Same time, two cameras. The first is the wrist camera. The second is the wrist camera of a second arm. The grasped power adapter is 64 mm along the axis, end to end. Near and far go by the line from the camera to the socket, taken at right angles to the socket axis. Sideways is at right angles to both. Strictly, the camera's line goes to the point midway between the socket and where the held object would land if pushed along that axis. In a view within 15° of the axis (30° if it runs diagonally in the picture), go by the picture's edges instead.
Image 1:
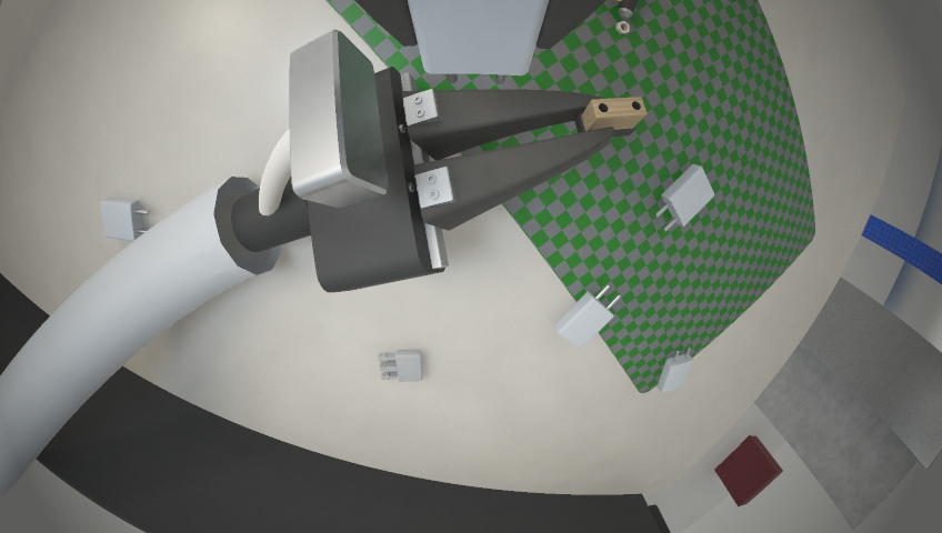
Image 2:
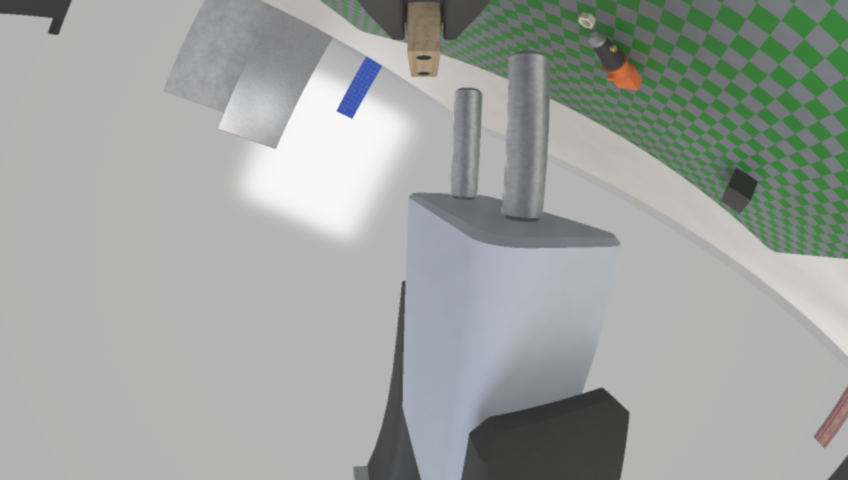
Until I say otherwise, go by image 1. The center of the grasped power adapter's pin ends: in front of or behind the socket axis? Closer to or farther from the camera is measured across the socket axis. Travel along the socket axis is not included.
in front

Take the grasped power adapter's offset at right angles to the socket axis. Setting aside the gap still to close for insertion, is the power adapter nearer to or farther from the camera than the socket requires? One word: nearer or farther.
nearer

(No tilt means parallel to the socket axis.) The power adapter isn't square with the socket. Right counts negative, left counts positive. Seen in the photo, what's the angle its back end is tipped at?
-1.6°

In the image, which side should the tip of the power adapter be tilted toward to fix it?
Right

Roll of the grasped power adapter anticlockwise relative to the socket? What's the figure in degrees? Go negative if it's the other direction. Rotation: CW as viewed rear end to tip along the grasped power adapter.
-12.0

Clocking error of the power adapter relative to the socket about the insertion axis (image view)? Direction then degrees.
CW 12.0 deg

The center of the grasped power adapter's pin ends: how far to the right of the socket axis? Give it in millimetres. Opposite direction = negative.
-63.6

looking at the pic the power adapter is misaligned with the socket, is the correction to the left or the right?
to the right

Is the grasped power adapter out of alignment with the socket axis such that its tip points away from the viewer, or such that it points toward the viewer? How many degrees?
2.1° away

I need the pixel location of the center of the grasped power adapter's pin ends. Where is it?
(475, 79)

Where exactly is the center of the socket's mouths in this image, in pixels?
(620, 106)

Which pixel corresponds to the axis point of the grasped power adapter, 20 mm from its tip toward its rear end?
(476, 53)

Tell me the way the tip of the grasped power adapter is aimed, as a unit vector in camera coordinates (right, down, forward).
[0.00, 0.00, 1.00]

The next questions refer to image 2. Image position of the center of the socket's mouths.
(423, 66)

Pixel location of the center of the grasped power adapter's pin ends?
(493, 75)

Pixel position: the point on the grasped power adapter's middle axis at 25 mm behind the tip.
(481, 262)

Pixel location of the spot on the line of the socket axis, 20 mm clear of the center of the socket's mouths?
(423, 121)

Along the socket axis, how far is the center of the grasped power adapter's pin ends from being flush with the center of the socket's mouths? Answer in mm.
23.7 mm

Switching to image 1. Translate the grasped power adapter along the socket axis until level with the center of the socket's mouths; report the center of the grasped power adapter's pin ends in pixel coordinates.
(475, 106)
